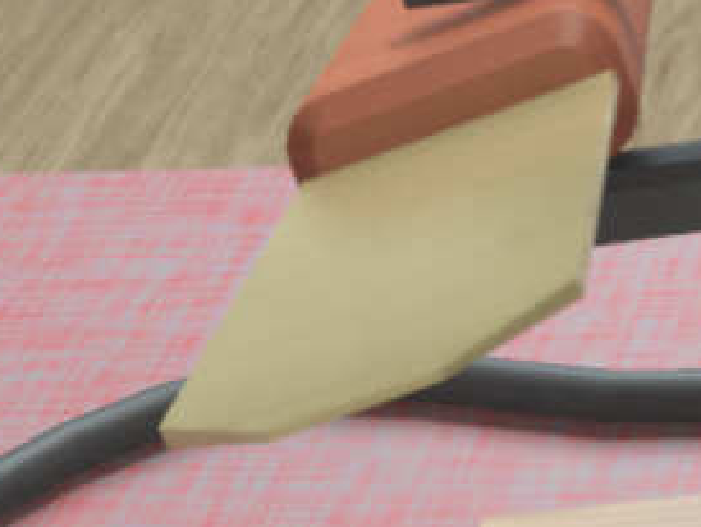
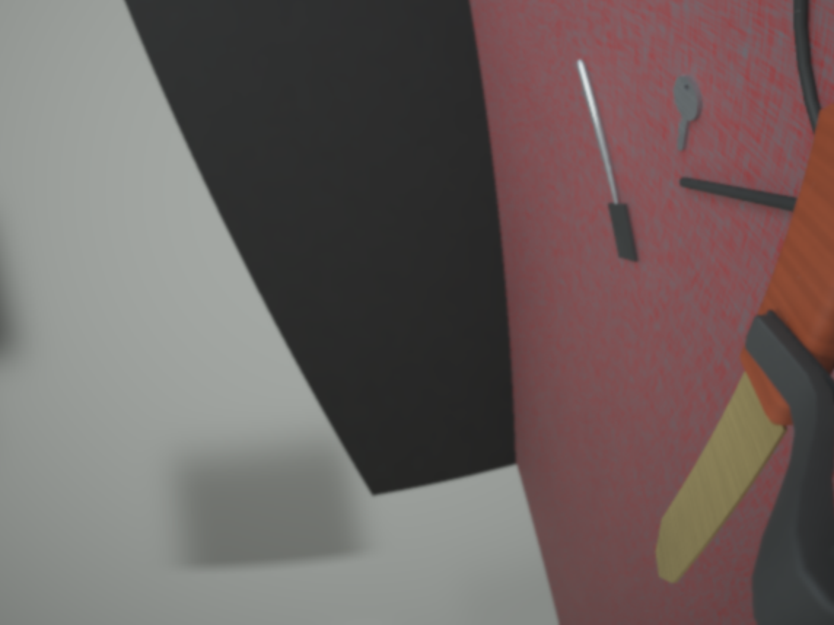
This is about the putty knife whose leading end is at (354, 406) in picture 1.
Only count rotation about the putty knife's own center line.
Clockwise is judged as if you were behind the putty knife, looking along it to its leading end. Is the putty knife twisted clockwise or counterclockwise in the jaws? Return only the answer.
clockwise

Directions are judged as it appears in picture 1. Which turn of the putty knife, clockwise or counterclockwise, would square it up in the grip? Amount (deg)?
12.1° clockwise
